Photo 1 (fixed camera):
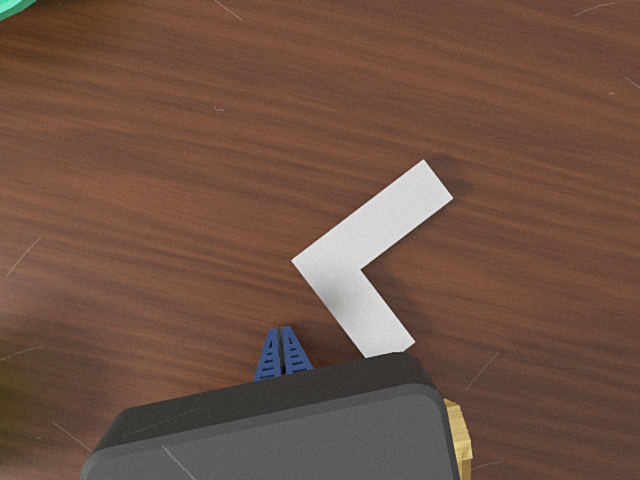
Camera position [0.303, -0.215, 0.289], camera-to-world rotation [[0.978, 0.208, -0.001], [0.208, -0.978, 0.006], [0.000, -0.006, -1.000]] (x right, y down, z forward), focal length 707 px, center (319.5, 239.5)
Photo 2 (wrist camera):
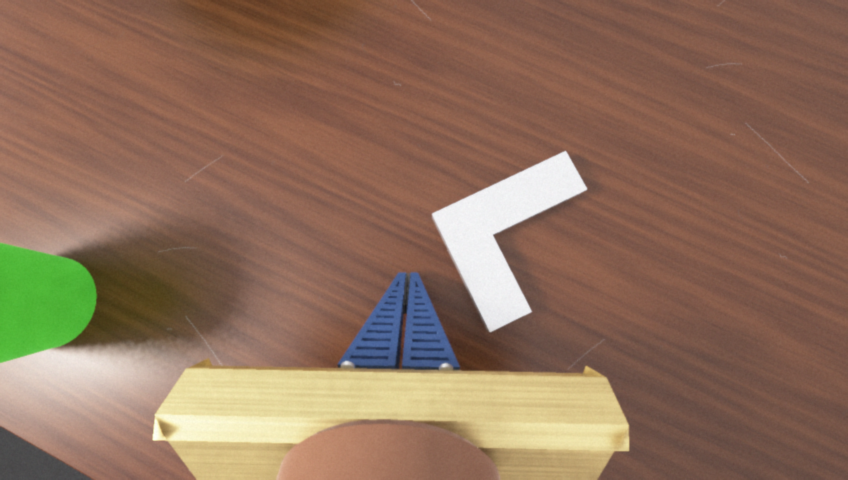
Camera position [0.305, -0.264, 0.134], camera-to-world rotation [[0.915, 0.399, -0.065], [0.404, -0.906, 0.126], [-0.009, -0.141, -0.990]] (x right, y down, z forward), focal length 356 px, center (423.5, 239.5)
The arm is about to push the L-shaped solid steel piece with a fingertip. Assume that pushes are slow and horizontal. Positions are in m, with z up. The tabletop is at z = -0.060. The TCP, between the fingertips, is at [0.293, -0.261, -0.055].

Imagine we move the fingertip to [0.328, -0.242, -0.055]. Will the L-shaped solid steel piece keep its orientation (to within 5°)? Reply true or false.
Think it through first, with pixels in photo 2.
The push goes from [408, 277] to [484, 271].
In photo 2, it goes mostly right.
The center of mass is at [501, 231].
The push's line passes below the center of mass.
Pushing right, below the center of mass, turns it counterclockwise.
Answer: false
